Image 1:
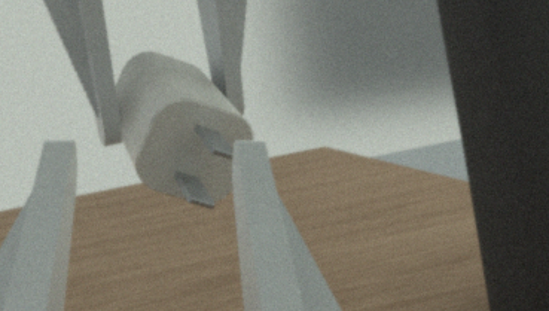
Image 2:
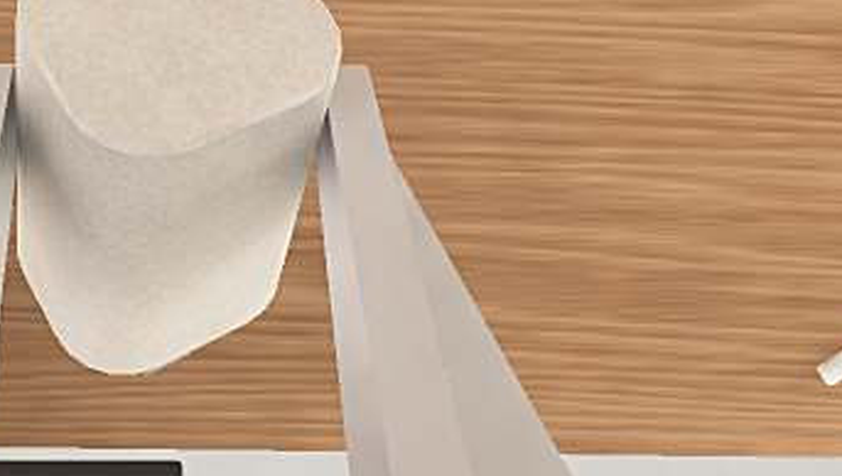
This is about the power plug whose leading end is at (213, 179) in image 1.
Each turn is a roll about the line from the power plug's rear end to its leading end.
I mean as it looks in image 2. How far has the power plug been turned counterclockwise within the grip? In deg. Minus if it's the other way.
29
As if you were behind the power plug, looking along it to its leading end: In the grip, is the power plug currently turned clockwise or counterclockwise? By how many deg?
Counterclockwise, 29°
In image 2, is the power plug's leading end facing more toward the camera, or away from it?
Away
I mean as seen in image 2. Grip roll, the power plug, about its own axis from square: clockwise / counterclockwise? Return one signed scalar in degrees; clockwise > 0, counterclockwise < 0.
-29
